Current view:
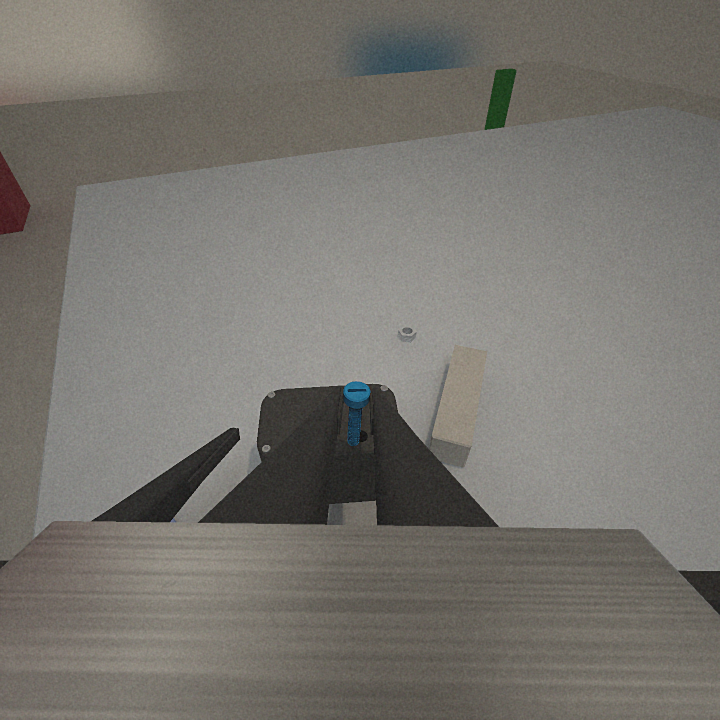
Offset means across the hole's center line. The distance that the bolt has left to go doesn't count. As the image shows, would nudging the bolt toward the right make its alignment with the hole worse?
No
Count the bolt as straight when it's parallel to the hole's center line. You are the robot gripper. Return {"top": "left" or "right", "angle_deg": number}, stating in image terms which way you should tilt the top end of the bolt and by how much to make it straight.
{"top": "left", "angle_deg": 3}
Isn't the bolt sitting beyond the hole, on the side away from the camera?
No
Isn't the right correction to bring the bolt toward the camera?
No
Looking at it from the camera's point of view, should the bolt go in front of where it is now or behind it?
behind
